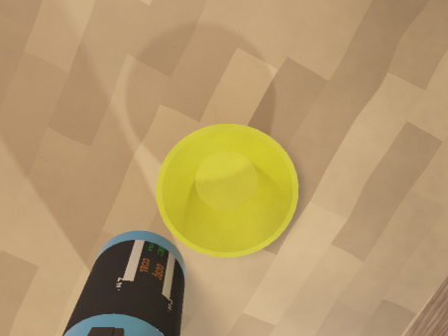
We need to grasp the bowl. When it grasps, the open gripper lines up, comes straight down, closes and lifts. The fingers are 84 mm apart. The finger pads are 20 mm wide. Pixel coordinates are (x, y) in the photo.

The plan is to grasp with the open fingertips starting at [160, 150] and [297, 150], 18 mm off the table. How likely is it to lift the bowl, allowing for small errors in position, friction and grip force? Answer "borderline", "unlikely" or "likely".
likely
